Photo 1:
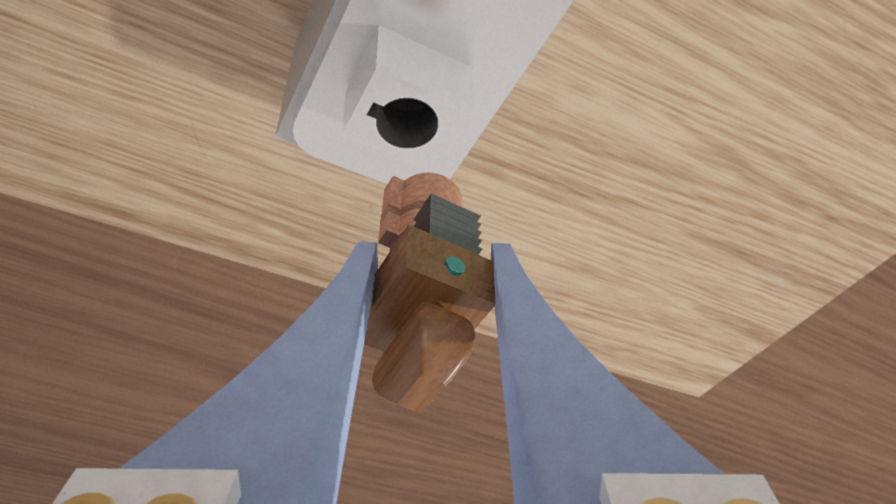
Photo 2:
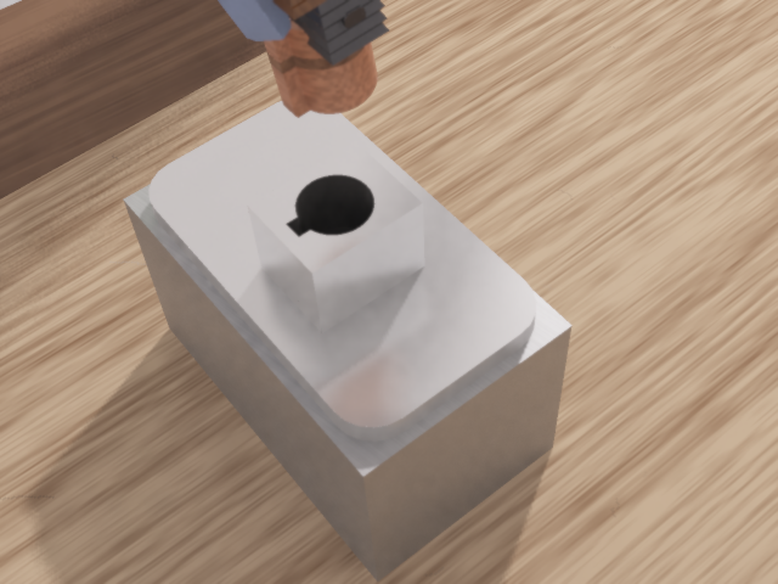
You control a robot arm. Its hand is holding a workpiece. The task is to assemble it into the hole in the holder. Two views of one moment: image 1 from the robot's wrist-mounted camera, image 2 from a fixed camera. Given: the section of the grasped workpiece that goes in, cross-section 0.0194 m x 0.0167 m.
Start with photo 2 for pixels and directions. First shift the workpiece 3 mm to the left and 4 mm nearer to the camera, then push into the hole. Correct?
Not yet. Tilt the workpiece's back end 6 degrees to the right, pivoting on its tip. Then make that move, and guide it straight in.
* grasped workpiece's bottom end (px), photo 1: (428, 198)
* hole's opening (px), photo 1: (407, 123)
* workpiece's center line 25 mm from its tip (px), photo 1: (425, 266)
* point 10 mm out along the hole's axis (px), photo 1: (407, 146)
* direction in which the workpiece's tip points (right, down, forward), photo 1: [0.00, -0.66, 0.75]
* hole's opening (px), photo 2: (334, 204)
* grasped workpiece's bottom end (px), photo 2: (336, 85)
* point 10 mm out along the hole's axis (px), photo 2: (330, 172)
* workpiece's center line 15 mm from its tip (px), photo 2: (321, 25)
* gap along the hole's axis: 30 mm
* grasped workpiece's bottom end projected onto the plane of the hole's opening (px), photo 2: (347, 187)
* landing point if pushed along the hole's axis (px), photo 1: (427, 125)

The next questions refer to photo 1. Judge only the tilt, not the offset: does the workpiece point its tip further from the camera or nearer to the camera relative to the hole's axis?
further

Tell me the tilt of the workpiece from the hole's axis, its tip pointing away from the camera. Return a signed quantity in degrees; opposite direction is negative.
5
